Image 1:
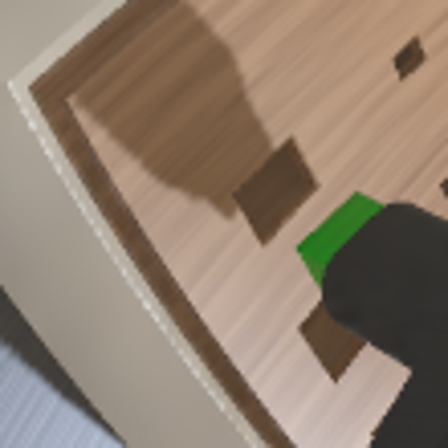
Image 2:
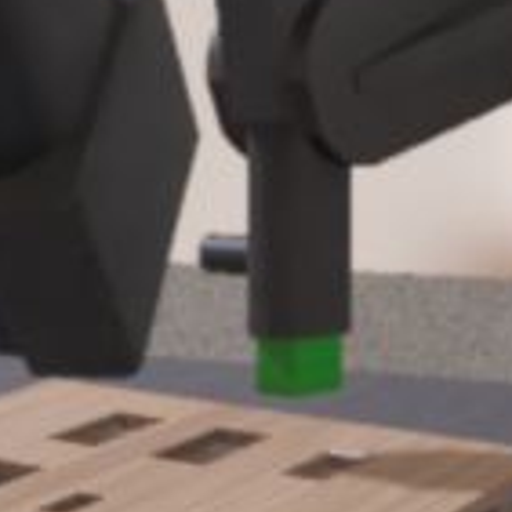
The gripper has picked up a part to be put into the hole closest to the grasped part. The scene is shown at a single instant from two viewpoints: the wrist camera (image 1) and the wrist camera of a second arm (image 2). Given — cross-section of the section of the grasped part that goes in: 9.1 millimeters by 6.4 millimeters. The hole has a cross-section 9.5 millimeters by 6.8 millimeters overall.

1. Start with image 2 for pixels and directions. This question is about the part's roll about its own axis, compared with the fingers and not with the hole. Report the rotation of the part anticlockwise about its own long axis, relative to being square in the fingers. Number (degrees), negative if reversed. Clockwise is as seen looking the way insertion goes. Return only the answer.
0
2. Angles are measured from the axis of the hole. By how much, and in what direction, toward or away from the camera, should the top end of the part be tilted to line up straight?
7° toward the camera
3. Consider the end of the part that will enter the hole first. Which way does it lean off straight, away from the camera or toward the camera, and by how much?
Toward the camera, 7°
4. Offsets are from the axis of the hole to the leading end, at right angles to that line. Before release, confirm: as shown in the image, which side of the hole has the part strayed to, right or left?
Left
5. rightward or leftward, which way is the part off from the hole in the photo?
leftward
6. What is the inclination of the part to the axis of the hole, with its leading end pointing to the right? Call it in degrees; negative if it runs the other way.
-5
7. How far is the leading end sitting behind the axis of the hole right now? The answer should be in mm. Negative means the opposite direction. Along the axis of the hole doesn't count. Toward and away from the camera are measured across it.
3.3
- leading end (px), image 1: (337, 241)
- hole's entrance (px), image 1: (277, 190)
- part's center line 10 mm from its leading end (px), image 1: (393, 272)
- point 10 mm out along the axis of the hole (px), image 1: (335, 208)
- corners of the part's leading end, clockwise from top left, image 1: (295, 246), (354, 192), (377, 235), (321, 290)
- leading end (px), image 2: (300, 392)
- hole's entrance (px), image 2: (325, 465)
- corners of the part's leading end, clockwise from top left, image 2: (257, 393), (303, 385), (341, 390), (296, 398)
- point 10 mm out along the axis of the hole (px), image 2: (319, 387)
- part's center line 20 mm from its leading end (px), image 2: (300, 230)
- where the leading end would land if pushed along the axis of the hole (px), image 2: (305, 458)
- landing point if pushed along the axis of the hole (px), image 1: (287, 225)
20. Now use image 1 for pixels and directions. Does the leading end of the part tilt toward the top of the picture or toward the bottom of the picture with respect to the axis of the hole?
up
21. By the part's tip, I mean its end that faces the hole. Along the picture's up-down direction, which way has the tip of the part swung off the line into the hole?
Upward
